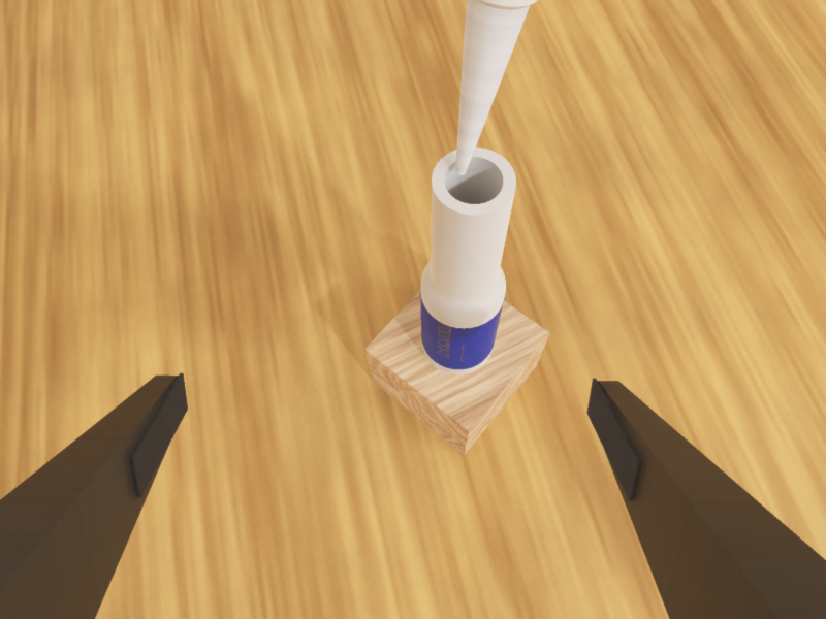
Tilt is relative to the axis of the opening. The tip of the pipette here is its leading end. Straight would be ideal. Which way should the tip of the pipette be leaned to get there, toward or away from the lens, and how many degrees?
Away from the lens, 15°
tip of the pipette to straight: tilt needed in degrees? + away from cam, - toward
+15°
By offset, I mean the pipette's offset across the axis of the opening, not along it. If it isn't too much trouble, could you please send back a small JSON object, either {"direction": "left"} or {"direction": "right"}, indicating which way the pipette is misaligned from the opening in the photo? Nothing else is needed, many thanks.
{"direction": "left"}
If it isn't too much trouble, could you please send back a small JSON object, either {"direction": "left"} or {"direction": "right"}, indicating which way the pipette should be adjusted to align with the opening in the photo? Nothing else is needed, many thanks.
{"direction": "right"}
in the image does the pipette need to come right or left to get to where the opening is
right
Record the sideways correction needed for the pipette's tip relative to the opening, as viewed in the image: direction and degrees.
Right, 7°
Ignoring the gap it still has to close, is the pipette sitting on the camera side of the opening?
No
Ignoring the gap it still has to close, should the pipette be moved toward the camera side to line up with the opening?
Yes
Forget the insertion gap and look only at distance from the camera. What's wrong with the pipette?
Too far from the camera.
